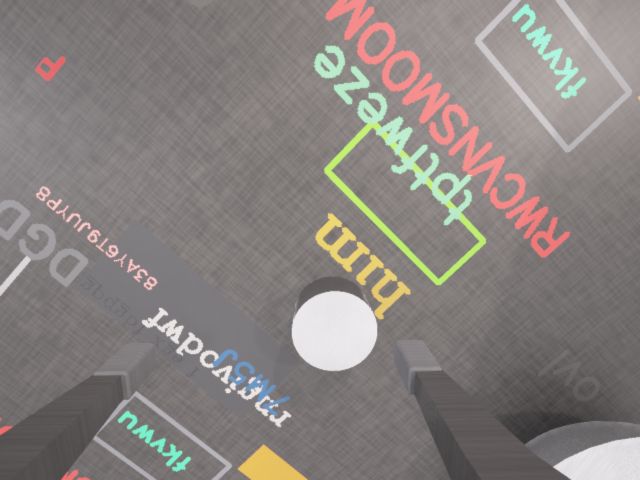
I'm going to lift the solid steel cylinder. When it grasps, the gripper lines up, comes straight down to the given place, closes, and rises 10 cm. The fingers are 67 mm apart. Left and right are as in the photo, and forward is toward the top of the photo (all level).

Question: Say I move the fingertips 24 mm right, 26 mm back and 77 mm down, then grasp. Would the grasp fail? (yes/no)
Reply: no
